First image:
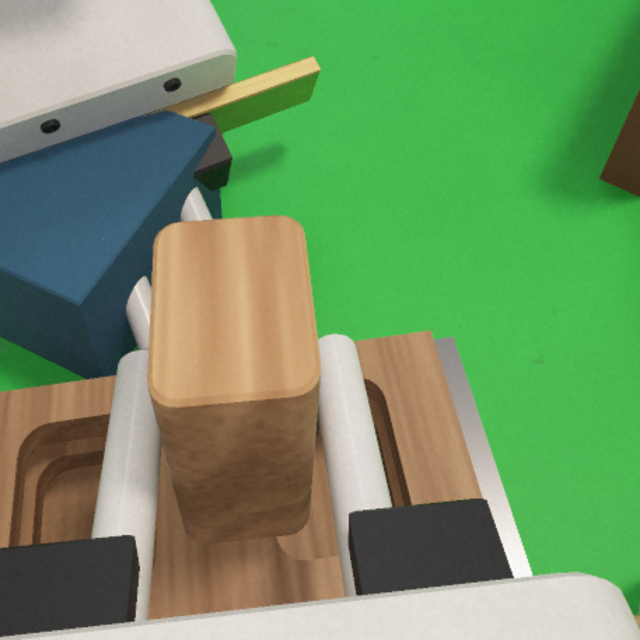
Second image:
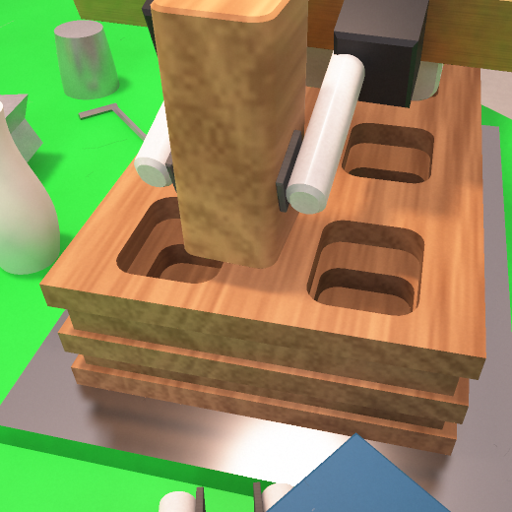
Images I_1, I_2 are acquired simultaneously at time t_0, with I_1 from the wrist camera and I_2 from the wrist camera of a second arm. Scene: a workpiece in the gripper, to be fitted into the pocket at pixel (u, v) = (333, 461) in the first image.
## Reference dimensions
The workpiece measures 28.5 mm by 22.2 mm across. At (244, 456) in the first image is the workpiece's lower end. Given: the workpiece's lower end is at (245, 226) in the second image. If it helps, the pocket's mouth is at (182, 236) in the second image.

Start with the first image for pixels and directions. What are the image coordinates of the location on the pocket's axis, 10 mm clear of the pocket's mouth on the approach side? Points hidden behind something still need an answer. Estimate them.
(336, 440)
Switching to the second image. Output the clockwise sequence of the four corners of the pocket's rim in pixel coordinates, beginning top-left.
(157, 194), (248, 206), (212, 286), (108, 270)
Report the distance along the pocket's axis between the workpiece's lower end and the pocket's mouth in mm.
6.8 mm
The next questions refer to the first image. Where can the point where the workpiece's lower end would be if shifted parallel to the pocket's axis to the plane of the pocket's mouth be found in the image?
(245, 470)
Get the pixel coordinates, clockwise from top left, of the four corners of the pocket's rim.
(257, 391), (379, 373), (420, 540), (279, 566)
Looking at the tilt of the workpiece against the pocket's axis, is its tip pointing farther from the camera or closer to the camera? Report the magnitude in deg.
0 degrees
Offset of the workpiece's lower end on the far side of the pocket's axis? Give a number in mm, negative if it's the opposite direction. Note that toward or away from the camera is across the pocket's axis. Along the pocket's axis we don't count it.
-2.2
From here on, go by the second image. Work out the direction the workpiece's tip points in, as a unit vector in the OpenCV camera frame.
[-0.01, 0.71, 0.70]
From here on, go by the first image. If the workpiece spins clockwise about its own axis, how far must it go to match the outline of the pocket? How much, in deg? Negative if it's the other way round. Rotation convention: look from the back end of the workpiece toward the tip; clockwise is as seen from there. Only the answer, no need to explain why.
-4
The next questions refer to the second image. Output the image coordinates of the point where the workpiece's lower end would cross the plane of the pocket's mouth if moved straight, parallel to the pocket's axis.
(246, 248)
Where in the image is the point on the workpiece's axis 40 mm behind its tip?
(237, 64)
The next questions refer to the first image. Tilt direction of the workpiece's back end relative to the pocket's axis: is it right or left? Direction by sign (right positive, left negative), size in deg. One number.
0
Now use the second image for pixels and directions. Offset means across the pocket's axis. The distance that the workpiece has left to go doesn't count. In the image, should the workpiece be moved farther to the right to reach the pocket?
No
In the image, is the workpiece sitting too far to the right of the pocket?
Yes
